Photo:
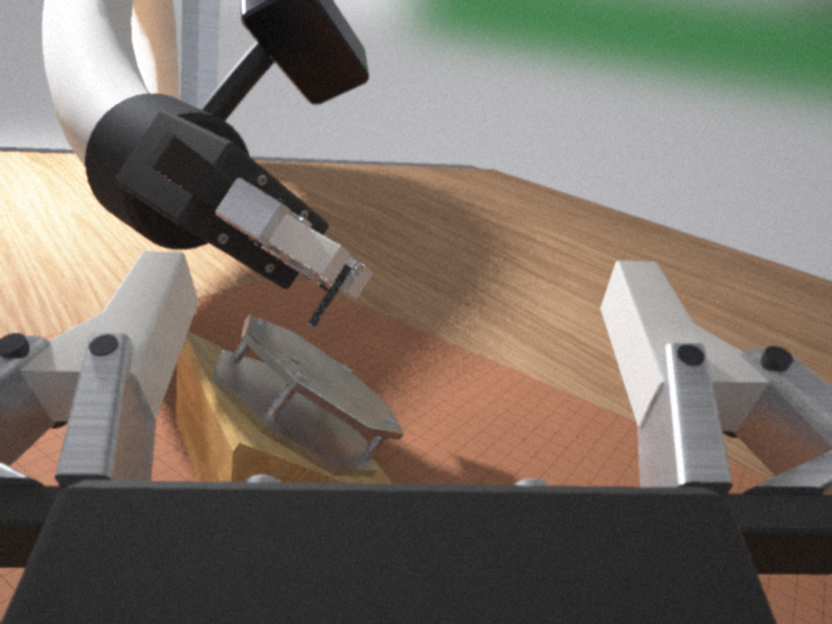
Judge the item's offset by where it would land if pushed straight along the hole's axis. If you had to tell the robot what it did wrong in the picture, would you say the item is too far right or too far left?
I'd say it's too far left.
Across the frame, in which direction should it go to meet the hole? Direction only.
right
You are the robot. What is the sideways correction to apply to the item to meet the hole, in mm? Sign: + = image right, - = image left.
+3.9 mm
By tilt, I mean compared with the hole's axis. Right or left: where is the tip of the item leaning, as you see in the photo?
right
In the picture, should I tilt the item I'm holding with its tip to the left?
Yes
